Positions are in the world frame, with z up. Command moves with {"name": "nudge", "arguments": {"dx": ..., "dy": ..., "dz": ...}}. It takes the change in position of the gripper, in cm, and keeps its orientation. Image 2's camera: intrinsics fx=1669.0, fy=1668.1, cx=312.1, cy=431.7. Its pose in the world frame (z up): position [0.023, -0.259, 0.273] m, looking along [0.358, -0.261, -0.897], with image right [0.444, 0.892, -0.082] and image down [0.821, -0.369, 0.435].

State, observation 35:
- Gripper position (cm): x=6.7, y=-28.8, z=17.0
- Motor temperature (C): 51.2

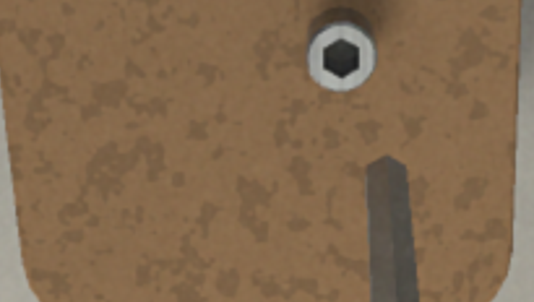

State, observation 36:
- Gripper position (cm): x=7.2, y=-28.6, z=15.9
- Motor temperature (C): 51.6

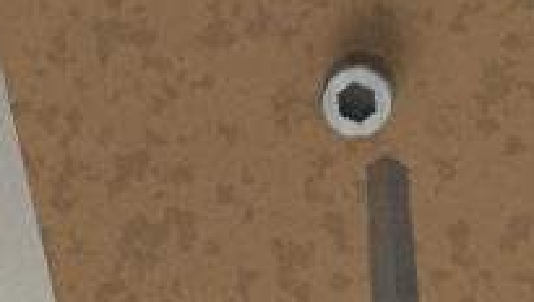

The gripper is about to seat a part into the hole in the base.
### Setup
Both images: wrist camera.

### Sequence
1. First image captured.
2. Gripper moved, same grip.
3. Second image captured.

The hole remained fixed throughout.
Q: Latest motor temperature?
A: 51.6 C

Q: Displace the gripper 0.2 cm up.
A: {"name": "nudge", "arguments": {"dx": 0.0, "dy": 0.0, "dz": 0.2}}
